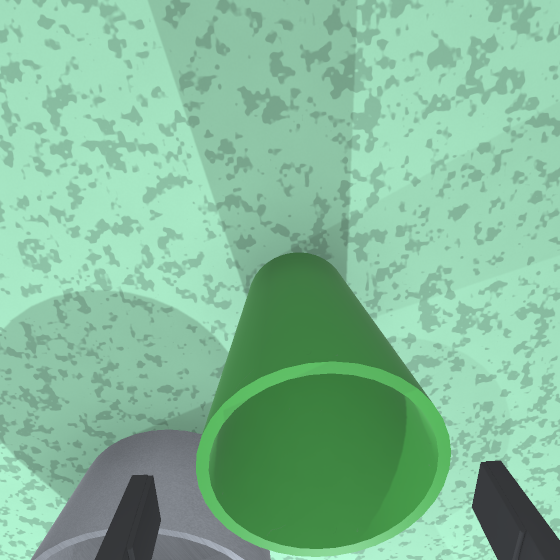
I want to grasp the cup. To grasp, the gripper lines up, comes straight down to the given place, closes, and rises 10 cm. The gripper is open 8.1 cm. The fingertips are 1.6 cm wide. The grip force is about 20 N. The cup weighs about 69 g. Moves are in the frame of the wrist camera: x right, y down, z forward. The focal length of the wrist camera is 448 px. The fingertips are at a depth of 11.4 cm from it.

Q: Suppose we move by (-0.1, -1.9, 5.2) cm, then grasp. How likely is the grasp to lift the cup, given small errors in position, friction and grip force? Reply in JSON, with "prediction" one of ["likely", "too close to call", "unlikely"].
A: {"prediction": "likely"}

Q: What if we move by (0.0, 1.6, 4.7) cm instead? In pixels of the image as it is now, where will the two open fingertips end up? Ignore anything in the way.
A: (193, 476) and (418, 468)

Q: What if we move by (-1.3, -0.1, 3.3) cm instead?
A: (144, 445) and (392, 436)

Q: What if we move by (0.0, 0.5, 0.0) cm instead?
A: (157, 519) and (475, 505)
